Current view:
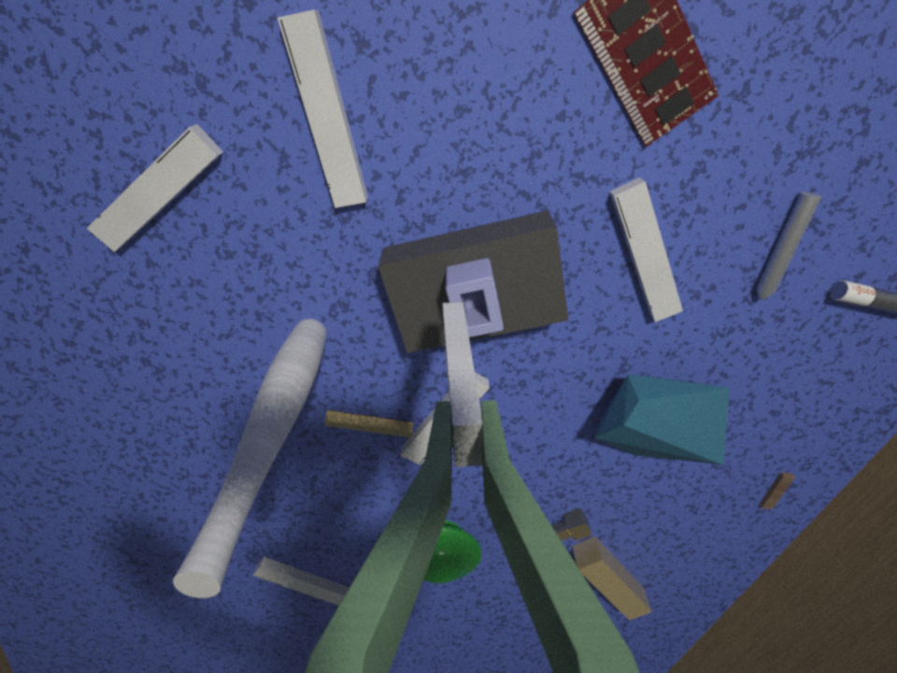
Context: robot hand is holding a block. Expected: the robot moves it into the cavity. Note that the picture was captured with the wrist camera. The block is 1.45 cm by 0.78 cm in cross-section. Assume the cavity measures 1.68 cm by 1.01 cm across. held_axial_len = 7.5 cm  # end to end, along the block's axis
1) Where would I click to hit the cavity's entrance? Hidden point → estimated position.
(475, 309)

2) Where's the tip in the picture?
(453, 319)

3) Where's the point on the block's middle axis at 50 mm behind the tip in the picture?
(462, 392)

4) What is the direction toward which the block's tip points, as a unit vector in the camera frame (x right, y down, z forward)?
[-0.05, -0.48, 0.87]

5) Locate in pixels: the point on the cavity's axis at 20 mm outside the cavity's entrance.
(477, 333)

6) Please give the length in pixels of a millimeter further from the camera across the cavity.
2.0

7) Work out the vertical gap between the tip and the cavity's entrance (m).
0.0182 m

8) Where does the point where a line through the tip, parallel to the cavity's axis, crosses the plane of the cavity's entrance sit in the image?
(452, 298)

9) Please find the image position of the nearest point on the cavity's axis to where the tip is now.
(477, 330)

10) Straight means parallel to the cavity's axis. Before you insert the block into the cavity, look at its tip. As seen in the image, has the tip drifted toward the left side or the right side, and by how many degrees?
The left side, 3 degrees

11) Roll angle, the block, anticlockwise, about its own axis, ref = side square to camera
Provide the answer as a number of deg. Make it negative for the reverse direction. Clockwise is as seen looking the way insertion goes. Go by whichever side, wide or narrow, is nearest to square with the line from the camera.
-4

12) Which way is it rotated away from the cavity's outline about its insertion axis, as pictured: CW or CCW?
CW

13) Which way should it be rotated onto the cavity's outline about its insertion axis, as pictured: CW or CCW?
CCW

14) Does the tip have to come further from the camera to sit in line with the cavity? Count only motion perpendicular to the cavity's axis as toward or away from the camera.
yes

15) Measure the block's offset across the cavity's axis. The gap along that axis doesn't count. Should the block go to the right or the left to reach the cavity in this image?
The right

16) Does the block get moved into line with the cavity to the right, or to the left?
right

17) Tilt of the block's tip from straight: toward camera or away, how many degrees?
Away, 3°

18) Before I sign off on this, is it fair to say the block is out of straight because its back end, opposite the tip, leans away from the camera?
No

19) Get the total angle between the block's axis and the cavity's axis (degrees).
4°
